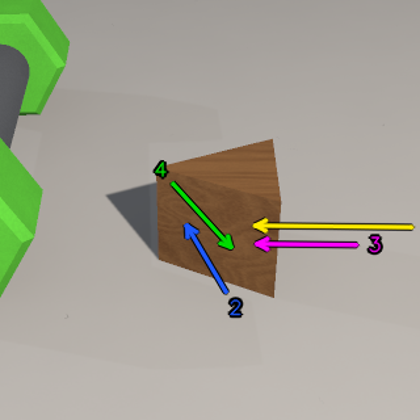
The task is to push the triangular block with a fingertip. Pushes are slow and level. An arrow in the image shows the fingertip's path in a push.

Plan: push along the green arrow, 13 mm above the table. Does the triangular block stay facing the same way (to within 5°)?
No.
